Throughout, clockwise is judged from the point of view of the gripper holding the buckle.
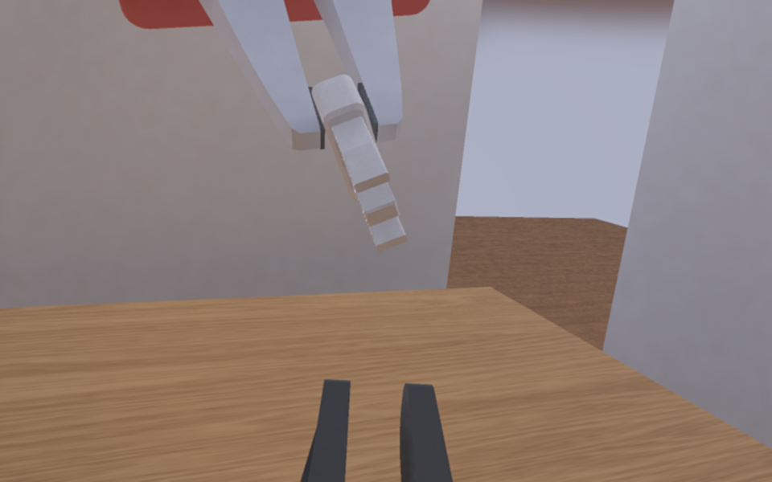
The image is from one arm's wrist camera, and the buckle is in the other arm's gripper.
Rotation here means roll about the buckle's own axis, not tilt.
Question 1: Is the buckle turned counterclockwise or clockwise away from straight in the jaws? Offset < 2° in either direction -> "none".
clockwise
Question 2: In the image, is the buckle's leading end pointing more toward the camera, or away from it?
toward
